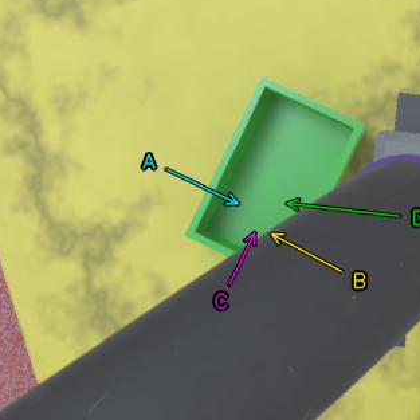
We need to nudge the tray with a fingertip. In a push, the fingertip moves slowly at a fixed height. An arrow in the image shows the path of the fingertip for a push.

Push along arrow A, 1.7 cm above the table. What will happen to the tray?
It slides, and turns counterclockwise by about 20° (seen from above).
